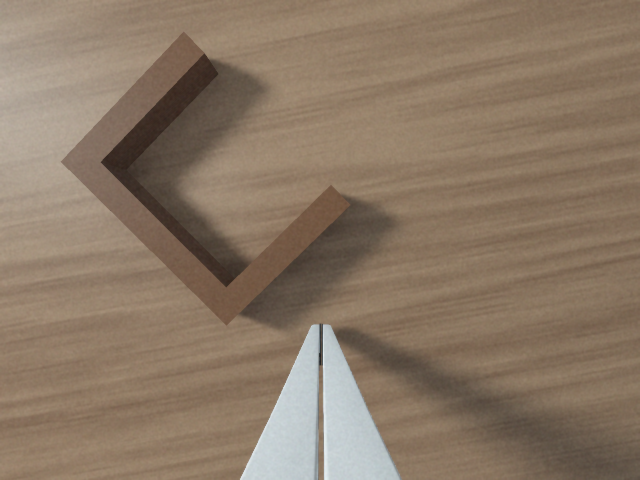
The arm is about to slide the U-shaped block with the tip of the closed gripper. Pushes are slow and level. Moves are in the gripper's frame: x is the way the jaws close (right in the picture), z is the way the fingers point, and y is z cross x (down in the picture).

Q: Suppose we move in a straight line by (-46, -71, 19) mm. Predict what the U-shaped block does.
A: It slides, and turns counterclockwise by about 10° (seen from above).
